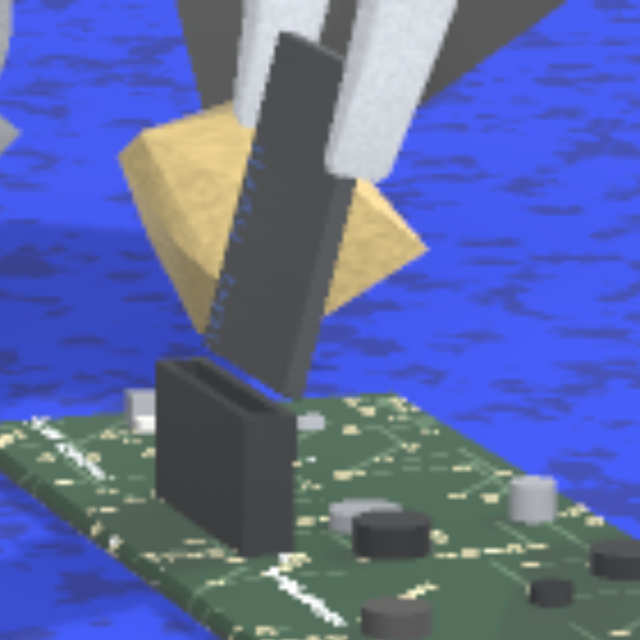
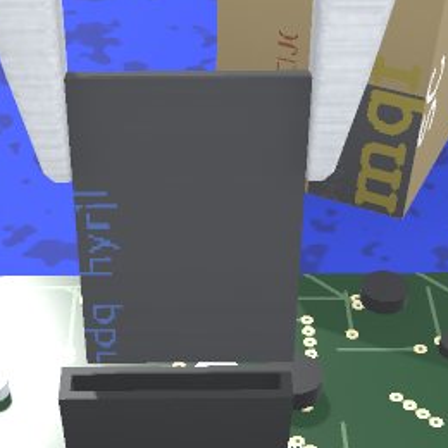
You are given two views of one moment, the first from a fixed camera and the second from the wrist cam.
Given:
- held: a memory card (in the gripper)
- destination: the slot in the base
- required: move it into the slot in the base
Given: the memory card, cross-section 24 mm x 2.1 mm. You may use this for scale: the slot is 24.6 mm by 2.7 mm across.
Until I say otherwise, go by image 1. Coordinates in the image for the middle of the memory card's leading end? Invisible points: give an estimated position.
(251, 372)

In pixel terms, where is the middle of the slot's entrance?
(224, 386)

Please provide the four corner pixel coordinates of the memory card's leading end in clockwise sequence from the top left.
(201, 345), (221, 349), (302, 400), (282, 397)

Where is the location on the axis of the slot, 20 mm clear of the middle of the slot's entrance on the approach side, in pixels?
(226, 185)

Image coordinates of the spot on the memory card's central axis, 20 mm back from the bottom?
(300, 173)

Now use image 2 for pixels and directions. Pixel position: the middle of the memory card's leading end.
(190, 359)

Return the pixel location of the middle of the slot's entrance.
(176, 381)

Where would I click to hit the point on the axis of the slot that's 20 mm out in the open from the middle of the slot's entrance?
(172, 242)

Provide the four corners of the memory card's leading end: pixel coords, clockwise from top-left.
(88, 355), (291, 353), (293, 362), (86, 364)

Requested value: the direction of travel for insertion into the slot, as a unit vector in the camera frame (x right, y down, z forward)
[0.00, 0.63, 0.78]

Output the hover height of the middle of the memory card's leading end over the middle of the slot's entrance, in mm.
2

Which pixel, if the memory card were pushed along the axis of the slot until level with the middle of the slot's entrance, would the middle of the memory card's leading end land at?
(190, 368)

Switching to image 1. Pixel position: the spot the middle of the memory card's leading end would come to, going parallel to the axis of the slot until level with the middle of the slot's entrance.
(250, 388)

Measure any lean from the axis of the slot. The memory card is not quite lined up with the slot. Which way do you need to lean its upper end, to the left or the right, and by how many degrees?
To the left, 13°

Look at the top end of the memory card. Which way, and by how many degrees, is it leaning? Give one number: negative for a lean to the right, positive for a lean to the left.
-13°

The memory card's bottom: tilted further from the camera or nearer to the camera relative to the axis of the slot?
Nearer

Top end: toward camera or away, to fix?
toward

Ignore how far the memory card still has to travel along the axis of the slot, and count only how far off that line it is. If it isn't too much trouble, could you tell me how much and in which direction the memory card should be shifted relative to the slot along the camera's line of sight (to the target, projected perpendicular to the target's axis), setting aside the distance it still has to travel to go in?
1 mm away from the camera

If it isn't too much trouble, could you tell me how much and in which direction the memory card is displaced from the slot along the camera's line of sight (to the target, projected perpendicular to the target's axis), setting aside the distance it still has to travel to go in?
1 mm toward the camera

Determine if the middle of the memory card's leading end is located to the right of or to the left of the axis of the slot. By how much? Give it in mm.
3 mm right

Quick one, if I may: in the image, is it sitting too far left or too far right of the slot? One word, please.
right

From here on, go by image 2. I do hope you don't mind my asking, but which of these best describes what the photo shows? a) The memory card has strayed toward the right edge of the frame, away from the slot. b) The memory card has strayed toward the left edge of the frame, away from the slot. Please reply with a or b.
a

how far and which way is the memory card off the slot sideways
2 mm right

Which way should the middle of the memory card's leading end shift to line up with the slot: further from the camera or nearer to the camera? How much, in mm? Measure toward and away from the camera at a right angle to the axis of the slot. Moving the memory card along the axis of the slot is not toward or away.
2 mm nearer

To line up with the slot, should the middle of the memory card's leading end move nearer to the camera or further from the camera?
Nearer
